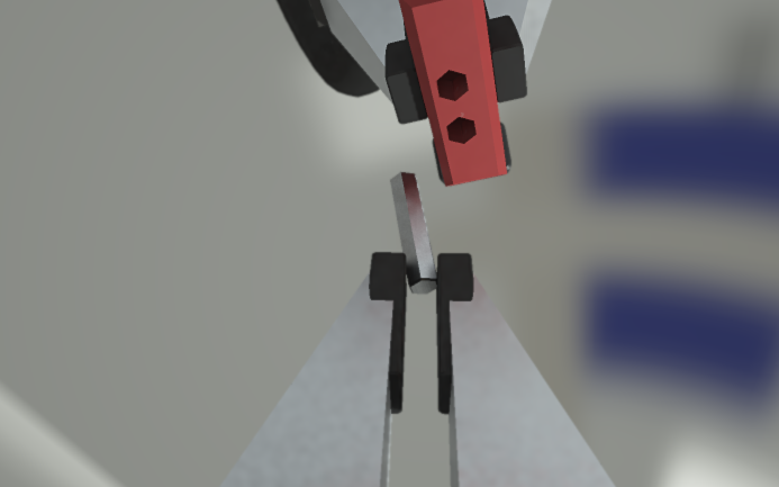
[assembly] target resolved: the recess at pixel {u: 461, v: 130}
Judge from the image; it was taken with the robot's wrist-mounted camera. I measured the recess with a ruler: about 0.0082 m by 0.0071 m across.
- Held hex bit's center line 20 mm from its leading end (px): (415, 241)
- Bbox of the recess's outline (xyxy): [446, 117, 476, 143]
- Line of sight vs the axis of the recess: 34 degrees
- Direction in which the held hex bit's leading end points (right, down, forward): [-0.18, -0.84, 0.51]
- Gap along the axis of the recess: 2.4 mm
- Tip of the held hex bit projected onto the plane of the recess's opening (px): (403, 174)
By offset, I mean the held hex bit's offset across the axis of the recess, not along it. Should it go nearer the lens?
Yes
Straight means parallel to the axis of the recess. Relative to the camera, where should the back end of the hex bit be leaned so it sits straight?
Toward the camera
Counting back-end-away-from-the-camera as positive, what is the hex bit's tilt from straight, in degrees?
10 degrees
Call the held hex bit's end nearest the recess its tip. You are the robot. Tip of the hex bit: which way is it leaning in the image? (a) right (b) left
b
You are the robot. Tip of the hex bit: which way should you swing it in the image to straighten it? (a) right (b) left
a
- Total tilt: 11 degrees
